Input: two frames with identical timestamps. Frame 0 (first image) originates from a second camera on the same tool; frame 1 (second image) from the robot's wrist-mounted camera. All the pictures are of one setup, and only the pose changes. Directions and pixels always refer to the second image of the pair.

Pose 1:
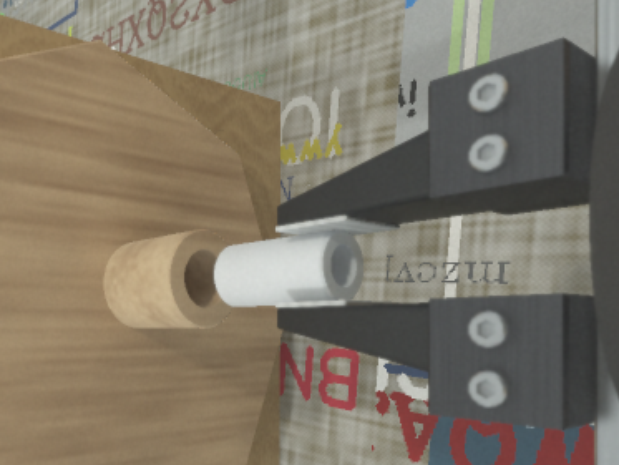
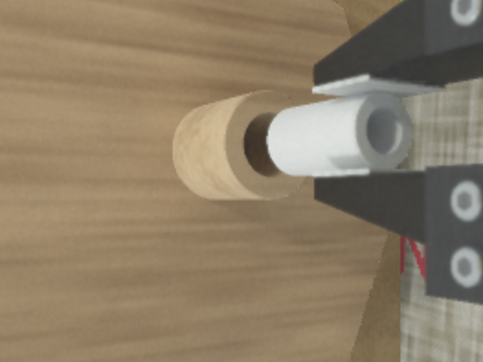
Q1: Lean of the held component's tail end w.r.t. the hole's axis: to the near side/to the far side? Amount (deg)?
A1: 0 degrees
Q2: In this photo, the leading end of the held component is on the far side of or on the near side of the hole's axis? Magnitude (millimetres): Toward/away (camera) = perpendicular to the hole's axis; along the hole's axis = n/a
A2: 0 mm
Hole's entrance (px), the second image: (271, 144)

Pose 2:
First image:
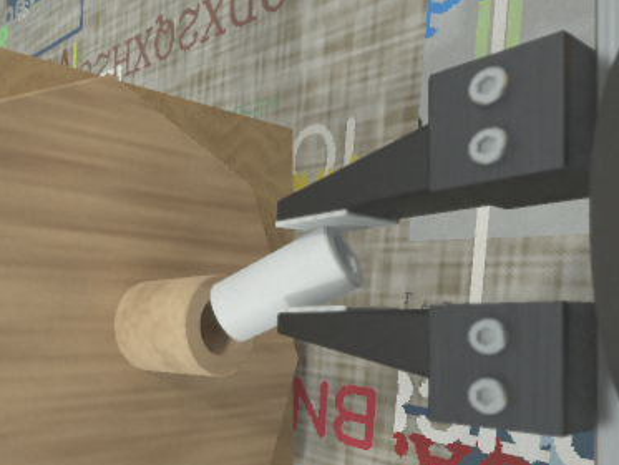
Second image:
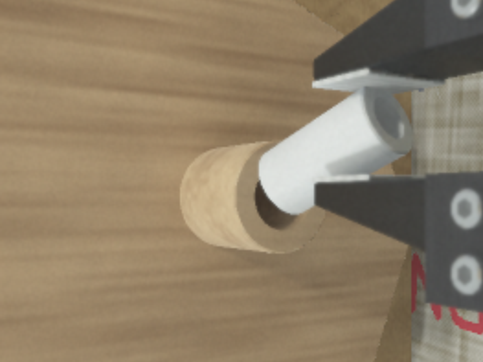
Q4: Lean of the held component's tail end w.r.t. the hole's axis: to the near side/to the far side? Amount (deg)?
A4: Far side, 15 degrees
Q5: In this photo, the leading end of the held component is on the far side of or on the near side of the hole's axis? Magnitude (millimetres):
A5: Near side, 3 mm
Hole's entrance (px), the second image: (283, 196)

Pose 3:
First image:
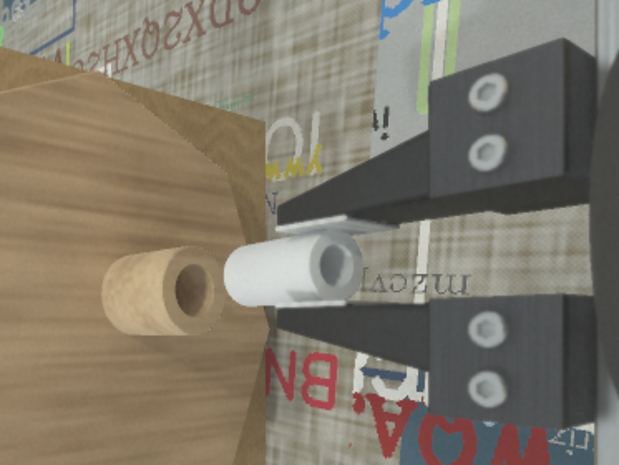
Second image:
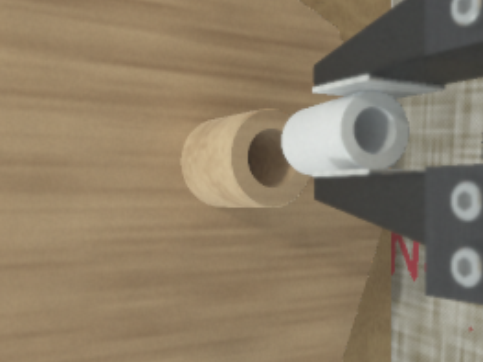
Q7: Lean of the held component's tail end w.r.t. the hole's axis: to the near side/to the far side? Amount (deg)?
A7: Near side, 13 degrees
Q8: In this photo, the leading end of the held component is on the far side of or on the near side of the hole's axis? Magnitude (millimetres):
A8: Near side, 4 mm
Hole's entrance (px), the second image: (273, 158)

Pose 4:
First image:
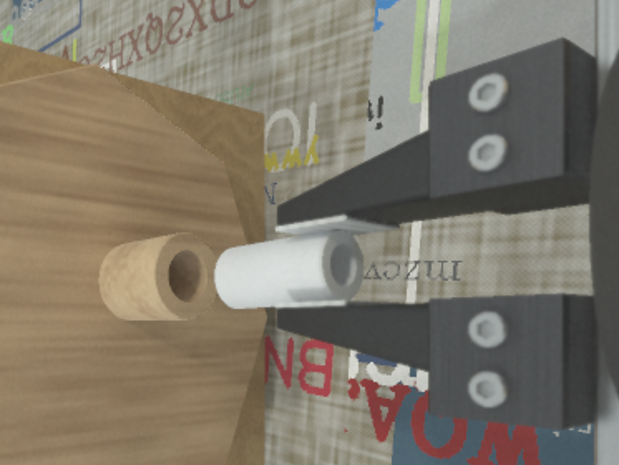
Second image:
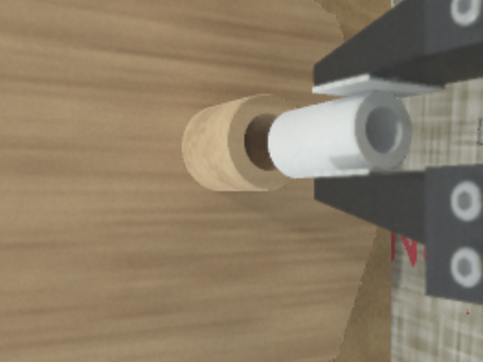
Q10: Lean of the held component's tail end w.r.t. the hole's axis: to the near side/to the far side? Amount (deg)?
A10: 0 degrees
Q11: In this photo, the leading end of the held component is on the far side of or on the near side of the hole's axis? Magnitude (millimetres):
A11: Near side, 9 mm
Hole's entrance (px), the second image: (269, 142)

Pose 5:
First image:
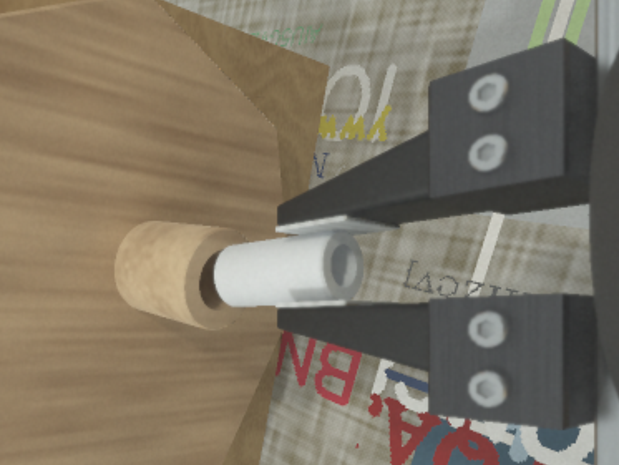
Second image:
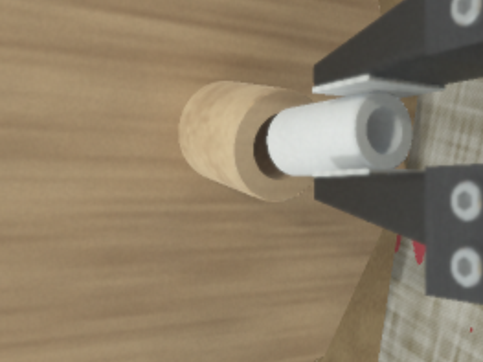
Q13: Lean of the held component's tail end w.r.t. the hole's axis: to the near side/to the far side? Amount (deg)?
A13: Near side, 2 degrees
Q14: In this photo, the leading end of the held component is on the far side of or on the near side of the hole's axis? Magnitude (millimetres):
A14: Far side, 1 mm
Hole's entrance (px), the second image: (282, 146)
